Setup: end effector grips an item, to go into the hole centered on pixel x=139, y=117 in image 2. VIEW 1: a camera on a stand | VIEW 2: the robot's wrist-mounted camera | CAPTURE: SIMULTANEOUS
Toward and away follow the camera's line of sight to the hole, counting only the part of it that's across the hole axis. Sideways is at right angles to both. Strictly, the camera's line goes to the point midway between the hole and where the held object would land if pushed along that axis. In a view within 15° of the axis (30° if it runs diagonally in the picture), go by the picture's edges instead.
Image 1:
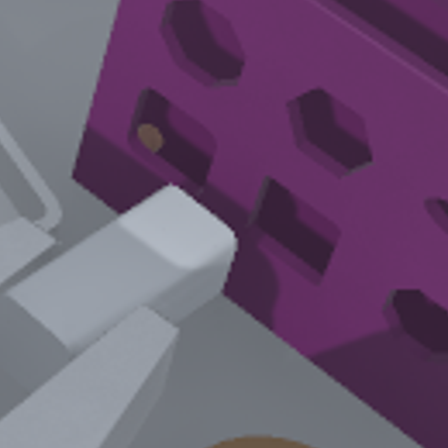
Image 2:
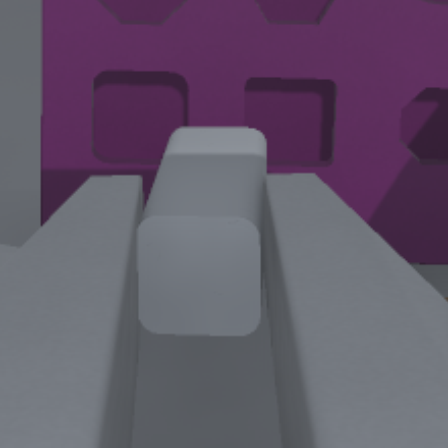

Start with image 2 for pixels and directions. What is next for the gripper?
Swing the item's rear end 4° to the right and 2° further from the camera, pivoting on its tip. Roll it 2° clockwise, as seen from its rear end. Move the item 13.5 mm to the left and 4.9 mm nearer to the camera. Then guide it straight in.
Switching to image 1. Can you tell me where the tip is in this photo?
[192, 239]
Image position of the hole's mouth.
[171, 141]
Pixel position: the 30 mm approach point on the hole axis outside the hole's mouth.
[53, 233]
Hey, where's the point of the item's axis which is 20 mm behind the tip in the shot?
[110, 295]
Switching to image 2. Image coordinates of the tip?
[218, 175]
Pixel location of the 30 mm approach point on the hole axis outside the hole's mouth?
[124, 186]
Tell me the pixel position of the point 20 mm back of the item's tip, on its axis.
[209, 221]
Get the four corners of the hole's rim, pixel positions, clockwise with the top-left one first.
[91, 69], [189, 72], [187, 165], [90, 162]
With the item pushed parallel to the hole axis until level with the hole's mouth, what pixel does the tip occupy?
[218, 155]
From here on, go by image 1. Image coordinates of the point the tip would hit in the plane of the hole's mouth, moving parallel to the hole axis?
[226, 212]
